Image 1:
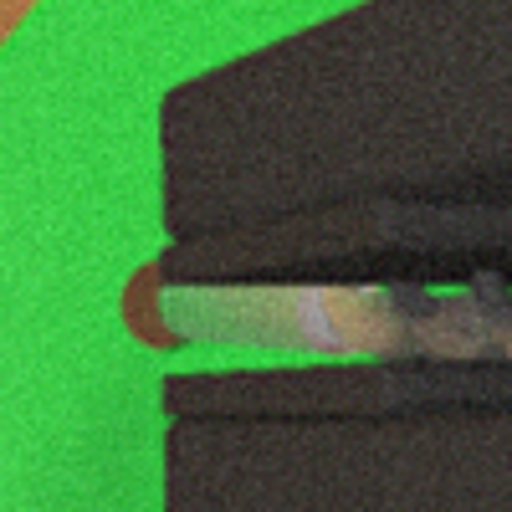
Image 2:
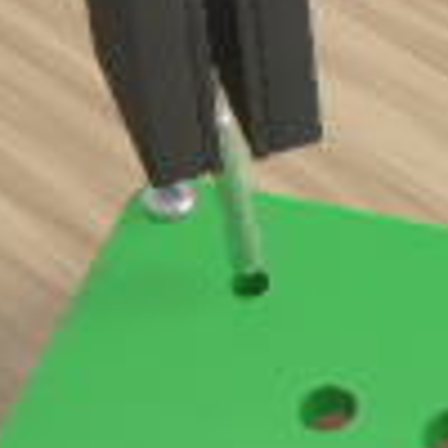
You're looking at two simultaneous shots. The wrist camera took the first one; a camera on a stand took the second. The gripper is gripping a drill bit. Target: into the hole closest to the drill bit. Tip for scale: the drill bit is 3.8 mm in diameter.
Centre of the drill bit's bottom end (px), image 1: [193, 302]
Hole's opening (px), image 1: [166, 304]
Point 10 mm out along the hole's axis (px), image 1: [209, 299]
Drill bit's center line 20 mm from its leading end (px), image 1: [300, 308]
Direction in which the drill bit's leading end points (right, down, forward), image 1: [-0.33, -0.02, 0.94]
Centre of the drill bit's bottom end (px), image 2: [247, 265]
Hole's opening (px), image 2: [249, 283]
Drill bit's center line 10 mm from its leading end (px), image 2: [234, 210]
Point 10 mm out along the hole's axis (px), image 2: [239, 226]
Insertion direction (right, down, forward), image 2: [-0.01, 0.72, 0.69]
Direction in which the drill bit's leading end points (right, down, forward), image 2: [0.02, 0.69, 0.72]
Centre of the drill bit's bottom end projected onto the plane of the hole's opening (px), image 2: [250, 286]
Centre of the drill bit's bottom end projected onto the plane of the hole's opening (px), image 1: [177, 304]
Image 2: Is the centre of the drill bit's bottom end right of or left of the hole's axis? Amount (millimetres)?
0.1 mm right
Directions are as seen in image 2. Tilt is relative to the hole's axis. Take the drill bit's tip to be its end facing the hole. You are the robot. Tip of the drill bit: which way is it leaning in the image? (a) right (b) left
a
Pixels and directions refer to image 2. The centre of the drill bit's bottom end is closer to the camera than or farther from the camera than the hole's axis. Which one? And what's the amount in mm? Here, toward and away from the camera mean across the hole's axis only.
0.6 mm closer
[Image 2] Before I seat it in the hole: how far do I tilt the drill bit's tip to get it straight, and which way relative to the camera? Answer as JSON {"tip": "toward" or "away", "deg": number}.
{"tip": "toward", "deg": 2}
